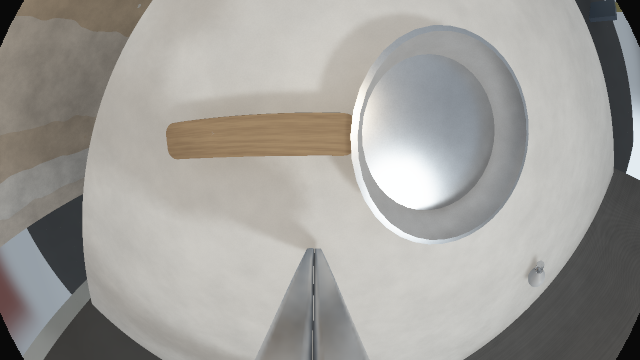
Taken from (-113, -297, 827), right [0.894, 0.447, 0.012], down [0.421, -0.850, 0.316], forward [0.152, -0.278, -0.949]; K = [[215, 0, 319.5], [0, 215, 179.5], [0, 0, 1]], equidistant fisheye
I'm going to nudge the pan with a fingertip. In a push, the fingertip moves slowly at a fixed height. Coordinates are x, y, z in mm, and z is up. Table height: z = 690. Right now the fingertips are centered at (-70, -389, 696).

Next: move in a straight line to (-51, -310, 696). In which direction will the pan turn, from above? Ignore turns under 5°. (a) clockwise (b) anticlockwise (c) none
c

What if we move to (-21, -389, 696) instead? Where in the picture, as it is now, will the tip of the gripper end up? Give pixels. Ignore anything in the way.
(368, 271)

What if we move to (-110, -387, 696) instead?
(265, 230)
